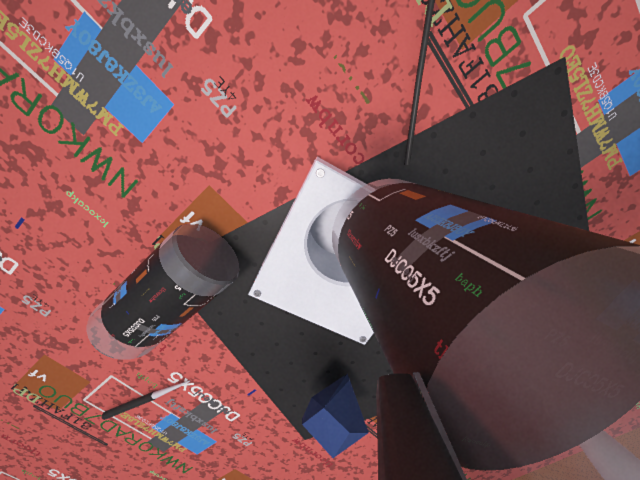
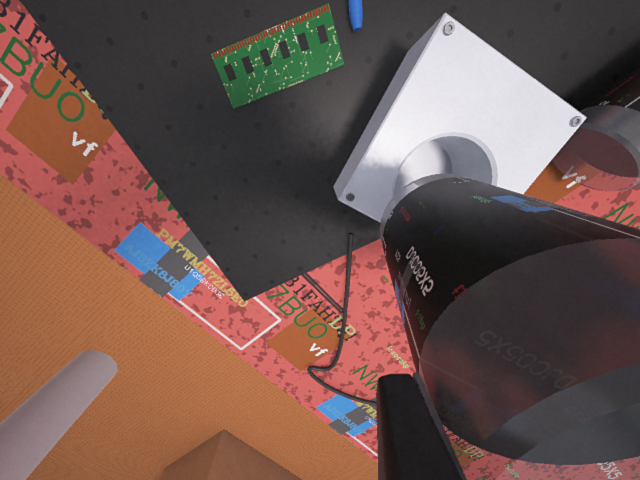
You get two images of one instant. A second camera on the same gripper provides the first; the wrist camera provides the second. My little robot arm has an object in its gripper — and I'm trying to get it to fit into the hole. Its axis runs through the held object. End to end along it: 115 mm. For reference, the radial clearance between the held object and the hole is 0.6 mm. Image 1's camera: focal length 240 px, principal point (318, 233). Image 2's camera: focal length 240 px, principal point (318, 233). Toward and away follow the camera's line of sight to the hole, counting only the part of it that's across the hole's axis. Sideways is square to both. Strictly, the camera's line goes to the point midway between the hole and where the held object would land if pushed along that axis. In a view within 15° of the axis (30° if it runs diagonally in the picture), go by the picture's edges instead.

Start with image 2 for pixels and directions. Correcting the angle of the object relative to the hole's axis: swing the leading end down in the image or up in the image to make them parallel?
down

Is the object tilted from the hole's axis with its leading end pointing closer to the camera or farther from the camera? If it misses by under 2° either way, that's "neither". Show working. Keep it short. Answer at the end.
Leading end at (434, 227)
50 mm back along its center line: (476, 272)
If it were straight, that would be at (496, 272)
The difference has a component of 15.0 px closer to the camera
At about 2.41 px/mm, that's 15.0 / 2.41 = 6.2 mm
Its tail end leans asin(6.2 / 50) = 7° that way, so its leading end points farther from the camera
Answer: farther

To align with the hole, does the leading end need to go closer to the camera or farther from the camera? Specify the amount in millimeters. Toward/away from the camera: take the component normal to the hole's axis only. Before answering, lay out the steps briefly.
Image 2: leading end at (434, 227), hole at (444, 188)
Image 1: leading end at (383, 232), hole at (351, 245)
Let g be the gap along the axis, d the offset away from image 2's camera, and s the offset downward in image 2
s ≈ 22.3 mm
In image 2 it looks 4.7 mm out along the axis: 0.48 g + 0.87 d - 0.12 s = 4.7
In image 1 it looks -1.5 mm out along the axis: 0.41 g - 0.65 d - 0.64 s = -1.5
Solving: g = 23.8 mm, d = -4.6 mm
Answer: farther, 4.6 mm
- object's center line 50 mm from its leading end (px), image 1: (436, 277)
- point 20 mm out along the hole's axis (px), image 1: (356, 258)
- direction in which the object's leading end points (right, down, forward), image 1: [-0.14, -0.34, 0.93]
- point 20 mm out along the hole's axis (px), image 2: (462, 194)
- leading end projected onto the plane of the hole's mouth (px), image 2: (417, 216)
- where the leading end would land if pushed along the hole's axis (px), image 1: (374, 220)

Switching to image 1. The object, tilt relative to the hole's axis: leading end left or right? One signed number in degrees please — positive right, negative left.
-7

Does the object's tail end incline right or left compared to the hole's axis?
right
